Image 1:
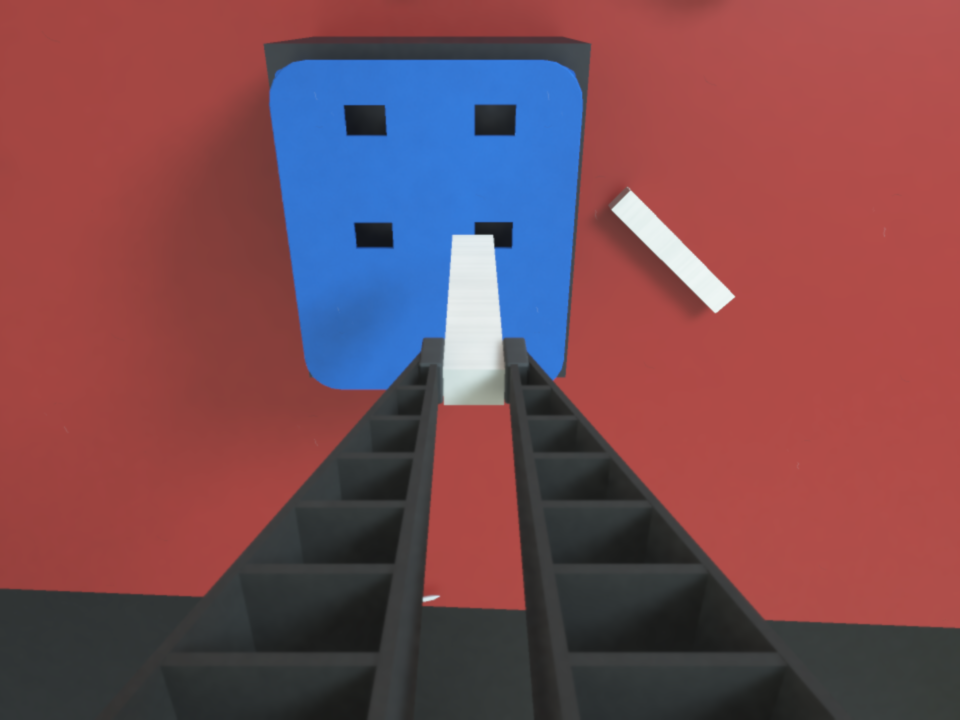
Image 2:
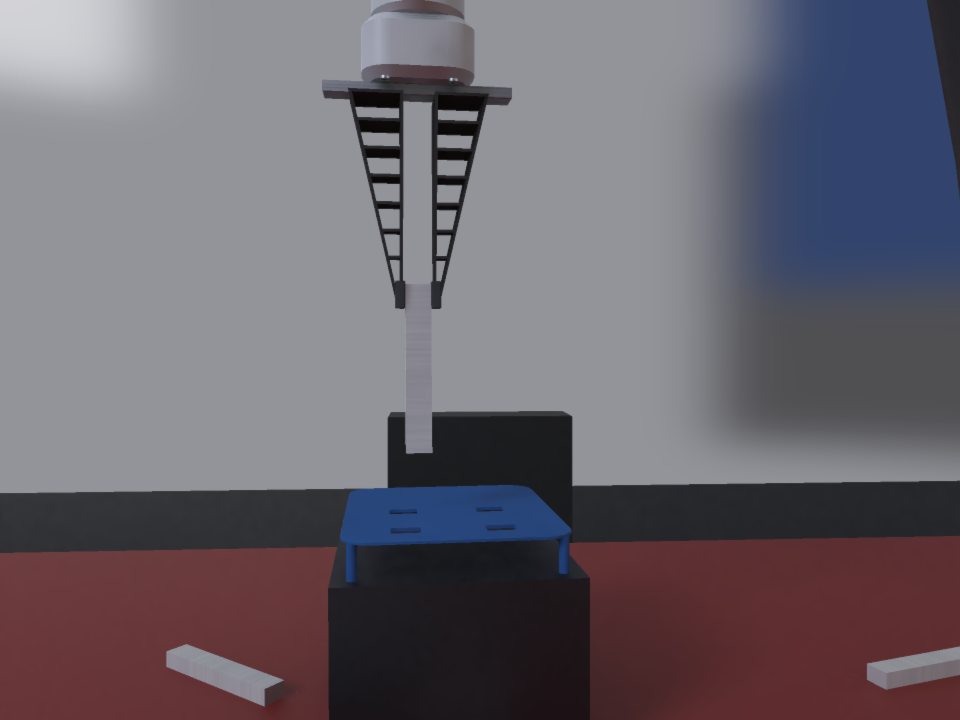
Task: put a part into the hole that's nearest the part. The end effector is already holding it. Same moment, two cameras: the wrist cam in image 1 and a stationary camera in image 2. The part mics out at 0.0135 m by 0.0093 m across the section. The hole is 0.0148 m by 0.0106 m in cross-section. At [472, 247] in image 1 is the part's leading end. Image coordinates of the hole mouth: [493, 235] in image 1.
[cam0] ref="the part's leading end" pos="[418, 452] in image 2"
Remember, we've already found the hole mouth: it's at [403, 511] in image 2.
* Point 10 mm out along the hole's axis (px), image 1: [494, 243]
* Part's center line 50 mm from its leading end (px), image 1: [473, 312]
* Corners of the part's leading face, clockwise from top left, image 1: [452, 234], [492, 234], [492, 260], [453, 260]
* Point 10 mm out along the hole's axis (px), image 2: [403, 492]
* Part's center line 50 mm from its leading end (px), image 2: [418, 357]
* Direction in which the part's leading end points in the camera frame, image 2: [0.01, 1.00, -0.01]
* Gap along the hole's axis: 32 mm
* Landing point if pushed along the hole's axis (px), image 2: [419, 513]
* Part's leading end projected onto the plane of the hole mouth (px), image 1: [472, 221]
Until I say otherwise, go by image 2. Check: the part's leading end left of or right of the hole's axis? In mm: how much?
Right, 8 mm
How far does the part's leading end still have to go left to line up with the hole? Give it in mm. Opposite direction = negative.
8
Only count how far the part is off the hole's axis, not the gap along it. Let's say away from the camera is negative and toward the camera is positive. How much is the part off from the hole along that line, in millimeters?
+5 mm
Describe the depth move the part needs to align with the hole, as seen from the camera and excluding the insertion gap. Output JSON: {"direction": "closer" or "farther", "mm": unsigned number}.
{"direction": "farther", "mm": 5}
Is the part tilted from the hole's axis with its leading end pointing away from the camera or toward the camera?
Toward
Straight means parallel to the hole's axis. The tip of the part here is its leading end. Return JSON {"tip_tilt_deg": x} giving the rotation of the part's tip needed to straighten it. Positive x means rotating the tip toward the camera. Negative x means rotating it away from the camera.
{"tip_tilt_deg": -2}
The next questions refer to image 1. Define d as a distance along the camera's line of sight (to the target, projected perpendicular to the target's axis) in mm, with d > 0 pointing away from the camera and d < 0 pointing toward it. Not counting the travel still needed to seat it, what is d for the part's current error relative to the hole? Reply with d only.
-6
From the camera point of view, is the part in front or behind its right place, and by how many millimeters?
In front, 6 mm
